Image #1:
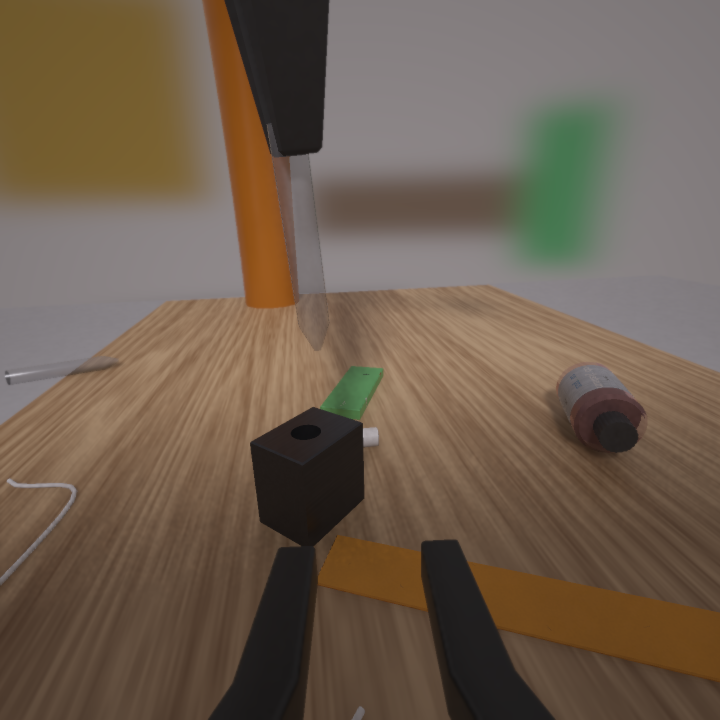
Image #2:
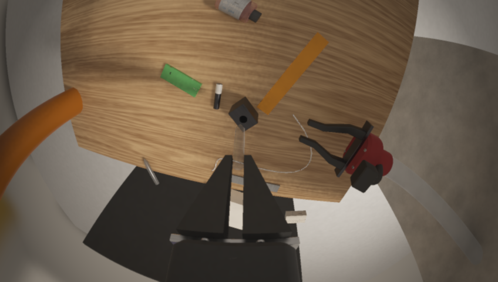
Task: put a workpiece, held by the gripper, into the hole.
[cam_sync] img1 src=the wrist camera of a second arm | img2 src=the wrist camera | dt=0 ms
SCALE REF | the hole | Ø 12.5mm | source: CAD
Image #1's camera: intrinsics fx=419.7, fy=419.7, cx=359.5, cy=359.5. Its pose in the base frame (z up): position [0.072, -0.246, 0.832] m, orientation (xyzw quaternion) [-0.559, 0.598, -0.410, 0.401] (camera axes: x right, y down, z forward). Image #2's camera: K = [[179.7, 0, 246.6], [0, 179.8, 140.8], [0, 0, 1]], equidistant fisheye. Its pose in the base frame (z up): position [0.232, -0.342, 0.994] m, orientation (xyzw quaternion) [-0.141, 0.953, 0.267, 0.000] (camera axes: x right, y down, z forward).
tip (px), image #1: [317, 349]
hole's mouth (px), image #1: [305, 432]
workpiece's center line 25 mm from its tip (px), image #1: [308, 287]
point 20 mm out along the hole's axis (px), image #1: [302, 387]
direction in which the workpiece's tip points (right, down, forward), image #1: [0.08, 0.90, 0.43]
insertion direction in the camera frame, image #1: [0.02, 0.94, 0.34]
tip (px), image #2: [240, 125]
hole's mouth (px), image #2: [243, 119]
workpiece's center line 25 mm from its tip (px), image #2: [239, 135]
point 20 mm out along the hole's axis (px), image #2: [241, 125]
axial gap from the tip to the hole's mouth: 35 mm
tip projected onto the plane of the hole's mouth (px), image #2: [242, 115]
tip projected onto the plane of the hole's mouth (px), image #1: [322, 428]
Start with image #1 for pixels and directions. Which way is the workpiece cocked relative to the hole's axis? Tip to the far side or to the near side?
far side
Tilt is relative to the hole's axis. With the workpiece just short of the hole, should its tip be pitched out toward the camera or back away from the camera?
Out toward the camera
